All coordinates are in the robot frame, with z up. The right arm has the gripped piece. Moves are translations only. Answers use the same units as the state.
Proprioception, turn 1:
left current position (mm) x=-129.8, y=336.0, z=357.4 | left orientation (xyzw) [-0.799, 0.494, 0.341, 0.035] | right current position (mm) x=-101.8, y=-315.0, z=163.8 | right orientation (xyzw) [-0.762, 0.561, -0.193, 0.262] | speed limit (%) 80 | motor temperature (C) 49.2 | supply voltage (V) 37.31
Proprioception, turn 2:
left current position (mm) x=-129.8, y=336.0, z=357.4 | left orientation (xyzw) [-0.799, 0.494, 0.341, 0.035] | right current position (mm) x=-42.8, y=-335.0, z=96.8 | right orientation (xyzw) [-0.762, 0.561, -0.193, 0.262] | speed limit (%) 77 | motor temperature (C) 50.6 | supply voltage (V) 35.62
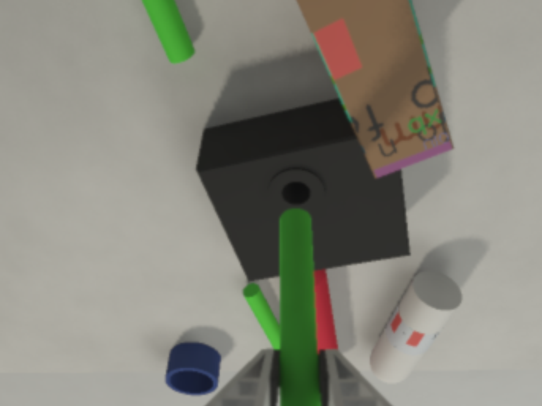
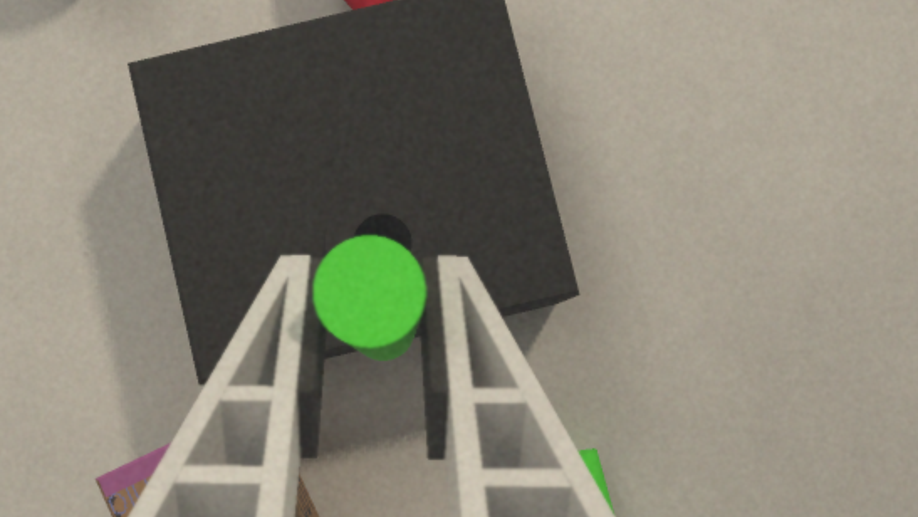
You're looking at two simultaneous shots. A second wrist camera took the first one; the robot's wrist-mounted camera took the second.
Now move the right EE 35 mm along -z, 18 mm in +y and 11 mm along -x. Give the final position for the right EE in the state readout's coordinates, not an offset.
x=-53.8, y=-317.0, z=61.8

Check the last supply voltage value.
35.62 V

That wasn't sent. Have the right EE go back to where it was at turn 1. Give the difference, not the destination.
x=-59.0, y=20.0, z=67.0
